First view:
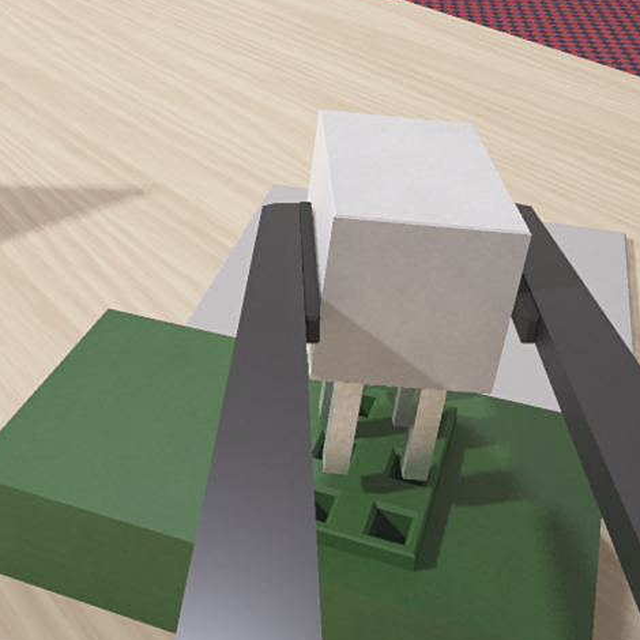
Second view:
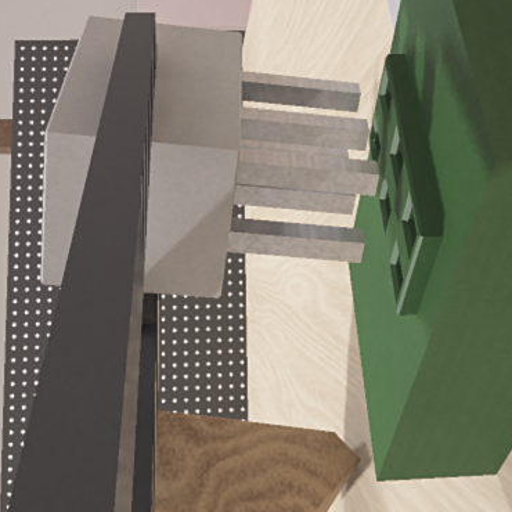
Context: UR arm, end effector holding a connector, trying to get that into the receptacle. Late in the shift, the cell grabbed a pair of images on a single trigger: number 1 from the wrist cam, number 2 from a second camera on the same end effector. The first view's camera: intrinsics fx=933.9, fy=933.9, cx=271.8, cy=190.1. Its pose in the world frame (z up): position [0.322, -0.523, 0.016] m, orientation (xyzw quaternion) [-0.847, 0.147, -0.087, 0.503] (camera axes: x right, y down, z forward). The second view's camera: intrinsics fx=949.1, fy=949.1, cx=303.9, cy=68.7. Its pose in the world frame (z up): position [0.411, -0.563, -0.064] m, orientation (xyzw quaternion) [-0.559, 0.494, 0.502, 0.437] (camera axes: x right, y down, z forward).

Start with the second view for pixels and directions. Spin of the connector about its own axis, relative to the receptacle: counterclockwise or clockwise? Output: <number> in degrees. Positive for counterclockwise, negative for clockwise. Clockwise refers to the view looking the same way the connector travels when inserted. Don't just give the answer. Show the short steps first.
Across its tip, its midline runs from (351, 208) to (368, 125)
Matched to the receptacle, that would run from (350, 196) to (369, 136)
So it's rolled about 20° counterclockwise
Final answer: +20
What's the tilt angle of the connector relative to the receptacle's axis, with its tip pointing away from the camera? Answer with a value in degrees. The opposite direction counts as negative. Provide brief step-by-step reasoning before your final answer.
If it were straight, the connector would be seen about 80° from end-on
It's seen about 80° from end-on
Its rear end leans 80 - 80 = 0°
Final answer: 0
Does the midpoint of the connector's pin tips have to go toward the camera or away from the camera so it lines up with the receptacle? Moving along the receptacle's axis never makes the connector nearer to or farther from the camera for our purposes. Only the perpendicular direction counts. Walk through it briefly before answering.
The second view: tip at (359, 167), receptacle at (390, 181)
The first view: tip at (366, 416), receptacle at (372, 457)
Let g be the gap along the axis, d the offset away from the second view's camera, and s the offset downward in the second view
s ≈ -2.2 mm
In the second view it looks 4.8 mm out along the axis: 0.98 g + 0.2 d = 4.8
In the first view it looks -1.4 mm across the axis (right is positive): -0.67 d - 0.74 s = -1.4
Solving: g = 4.0 mm, d = 4.5 mm
Final answer: toward
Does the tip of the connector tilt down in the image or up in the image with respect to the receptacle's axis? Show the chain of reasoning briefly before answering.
Tip at (359, 167)
30 mm back along its center line: (167, 149)
If it were straight, that would be at (166, 171)
The difference has a component of 21.9 px up in the image
At about 6.54 px/mm, that's 21.9 / 6.54 = 3.3 mm
Its rear end leans asin(3.3 / 30) = 6° that way, so its tip points down in the image
Final answer: down
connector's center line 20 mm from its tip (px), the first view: (385, 313)
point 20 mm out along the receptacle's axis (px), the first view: (379, 358)
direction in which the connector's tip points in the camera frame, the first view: [-0.10, 0.90, 0.43]
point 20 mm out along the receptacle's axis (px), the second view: (259, 184)
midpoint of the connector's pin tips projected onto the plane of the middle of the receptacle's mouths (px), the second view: (384, 167)
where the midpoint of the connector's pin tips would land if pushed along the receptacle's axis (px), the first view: (365, 434)
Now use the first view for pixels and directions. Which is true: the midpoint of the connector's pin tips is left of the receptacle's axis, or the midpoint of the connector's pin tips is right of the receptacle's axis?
left
